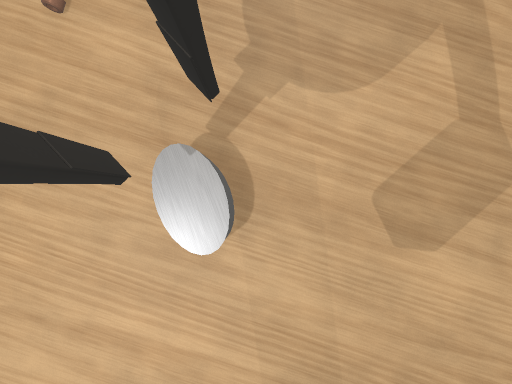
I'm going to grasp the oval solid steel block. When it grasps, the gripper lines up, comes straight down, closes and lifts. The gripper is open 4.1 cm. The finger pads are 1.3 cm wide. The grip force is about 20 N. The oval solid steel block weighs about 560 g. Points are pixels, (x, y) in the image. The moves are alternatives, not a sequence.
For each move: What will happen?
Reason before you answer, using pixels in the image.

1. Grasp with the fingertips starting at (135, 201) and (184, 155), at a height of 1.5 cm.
Way in: a finger hits the oval solid steel block at (170, 144).
Answer: A finger hits the oval solid steel block on the way in.

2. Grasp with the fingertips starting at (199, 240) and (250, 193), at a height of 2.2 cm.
Way in: a finger hits the oval solid steel block at (185, 236).
Answer: A finger hits the oval solid steel block on the way in.
